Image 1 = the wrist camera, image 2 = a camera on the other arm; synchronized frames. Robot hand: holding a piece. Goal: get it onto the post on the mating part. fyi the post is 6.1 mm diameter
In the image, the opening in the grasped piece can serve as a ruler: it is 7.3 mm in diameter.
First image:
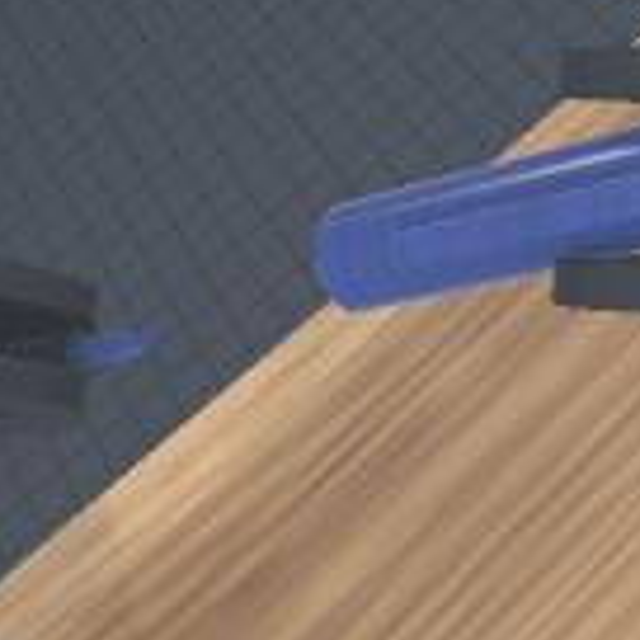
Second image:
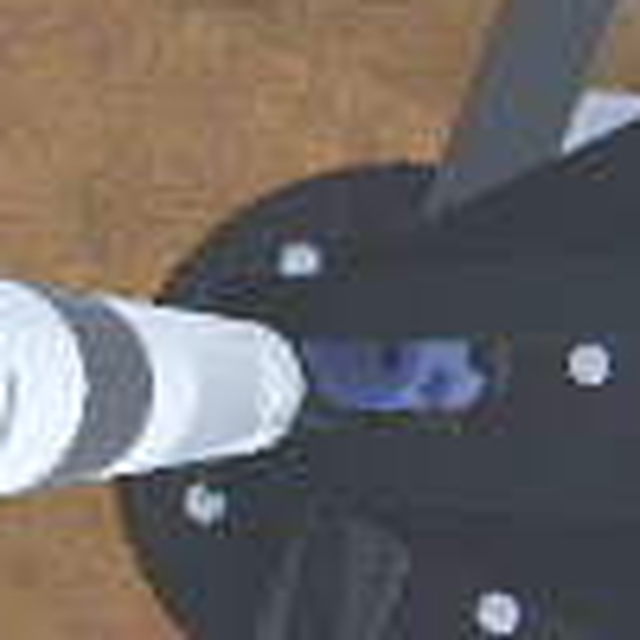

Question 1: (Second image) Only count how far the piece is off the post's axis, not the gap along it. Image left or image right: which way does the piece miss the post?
Image right
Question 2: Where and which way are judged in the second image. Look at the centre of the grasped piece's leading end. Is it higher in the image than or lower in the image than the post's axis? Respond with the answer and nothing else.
Higher
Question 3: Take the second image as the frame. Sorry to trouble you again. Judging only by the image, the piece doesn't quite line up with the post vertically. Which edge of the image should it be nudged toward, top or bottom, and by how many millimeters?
Bottom, 3.3 mm
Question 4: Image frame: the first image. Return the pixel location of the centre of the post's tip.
[146, 340]
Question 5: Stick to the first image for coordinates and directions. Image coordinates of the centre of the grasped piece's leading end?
[347, 259]
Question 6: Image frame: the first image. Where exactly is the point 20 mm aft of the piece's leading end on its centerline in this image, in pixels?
[521, 217]
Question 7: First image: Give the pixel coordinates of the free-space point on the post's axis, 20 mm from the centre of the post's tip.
[293, 307]
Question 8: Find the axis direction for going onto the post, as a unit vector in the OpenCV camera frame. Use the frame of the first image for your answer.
[-0.86, 0.23, 0.45]
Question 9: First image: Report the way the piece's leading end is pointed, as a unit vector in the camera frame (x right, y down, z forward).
[-0.86, 0.23, 0.45]
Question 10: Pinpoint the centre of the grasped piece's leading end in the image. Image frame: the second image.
[361, 349]
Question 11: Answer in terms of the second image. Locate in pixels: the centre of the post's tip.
[298, 387]
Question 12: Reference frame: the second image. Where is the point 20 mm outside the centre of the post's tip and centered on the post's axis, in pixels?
[337, 387]
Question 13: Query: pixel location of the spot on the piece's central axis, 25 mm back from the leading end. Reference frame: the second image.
[393, 353]
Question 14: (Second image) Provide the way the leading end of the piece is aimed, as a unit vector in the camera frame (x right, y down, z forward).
[-0.22, 0.00, -0.98]
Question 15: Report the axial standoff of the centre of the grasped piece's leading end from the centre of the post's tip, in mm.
27.5
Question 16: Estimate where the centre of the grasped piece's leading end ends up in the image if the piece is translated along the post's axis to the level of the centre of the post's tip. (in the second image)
[313, 342]
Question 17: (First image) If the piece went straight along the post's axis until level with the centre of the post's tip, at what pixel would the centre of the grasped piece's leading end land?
[142, 308]
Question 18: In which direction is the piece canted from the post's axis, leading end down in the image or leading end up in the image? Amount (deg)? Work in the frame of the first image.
0 deg
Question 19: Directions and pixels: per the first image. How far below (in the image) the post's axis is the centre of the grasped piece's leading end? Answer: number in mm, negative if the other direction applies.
-3.4
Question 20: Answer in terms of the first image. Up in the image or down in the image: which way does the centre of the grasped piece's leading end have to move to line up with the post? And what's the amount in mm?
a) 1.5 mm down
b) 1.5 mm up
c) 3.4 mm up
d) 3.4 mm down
d
